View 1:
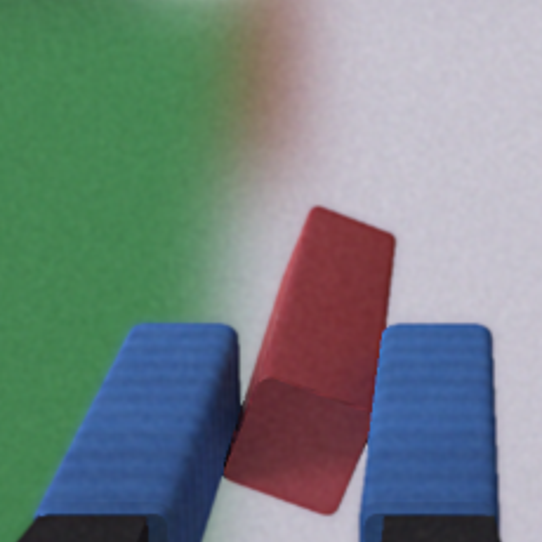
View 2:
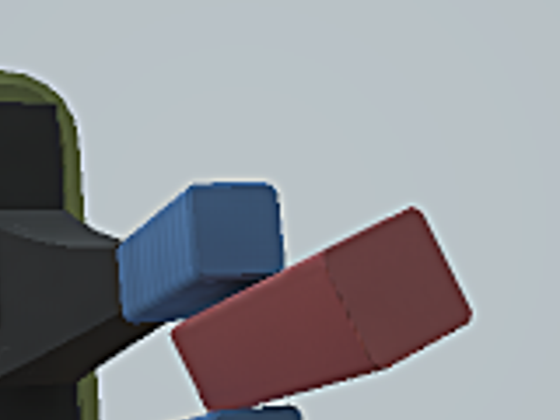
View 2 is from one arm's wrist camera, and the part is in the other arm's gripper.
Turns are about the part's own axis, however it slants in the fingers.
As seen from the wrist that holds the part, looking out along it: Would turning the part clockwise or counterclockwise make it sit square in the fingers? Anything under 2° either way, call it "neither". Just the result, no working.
Counterclockwise
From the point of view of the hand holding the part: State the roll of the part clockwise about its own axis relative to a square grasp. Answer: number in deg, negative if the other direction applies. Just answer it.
22
